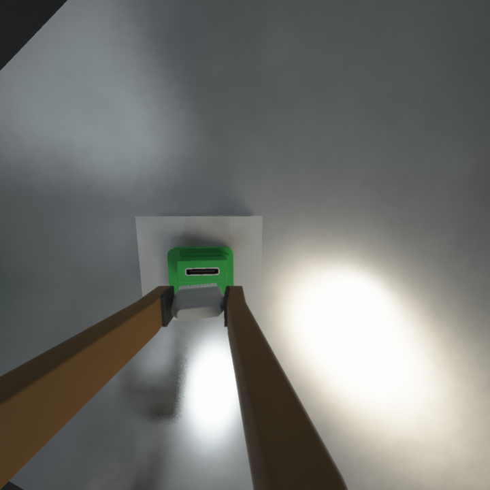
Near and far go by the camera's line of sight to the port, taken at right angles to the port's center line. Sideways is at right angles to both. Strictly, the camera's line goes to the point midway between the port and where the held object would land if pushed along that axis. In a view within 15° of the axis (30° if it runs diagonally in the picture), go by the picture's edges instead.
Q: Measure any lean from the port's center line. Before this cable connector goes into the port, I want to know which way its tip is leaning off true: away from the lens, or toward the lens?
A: Away from the lens
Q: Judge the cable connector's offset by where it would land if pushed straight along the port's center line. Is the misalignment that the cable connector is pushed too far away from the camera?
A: Yes
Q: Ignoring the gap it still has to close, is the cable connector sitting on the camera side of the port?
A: No
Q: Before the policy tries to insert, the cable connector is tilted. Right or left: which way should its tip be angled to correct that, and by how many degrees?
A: Right, 8 degrees
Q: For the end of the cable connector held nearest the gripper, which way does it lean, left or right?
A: right
